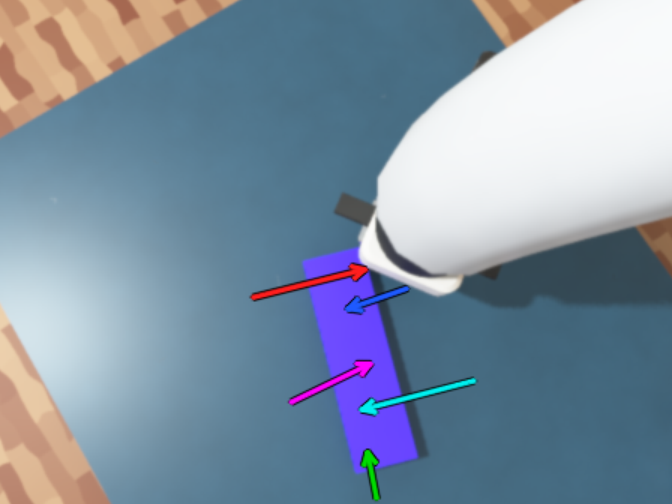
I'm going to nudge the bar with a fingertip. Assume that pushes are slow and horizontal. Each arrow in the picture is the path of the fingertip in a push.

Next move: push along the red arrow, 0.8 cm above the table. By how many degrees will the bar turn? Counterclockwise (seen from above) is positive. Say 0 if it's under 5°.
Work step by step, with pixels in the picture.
The push goes from (253, 297) to (364, 269).
In the picture, it goes mostly right.
The center of mass is at (358, 357).
The push's line passes above the center of mass.
Pushing right, above the center of mass, turns it clockwise.
Answer: -35
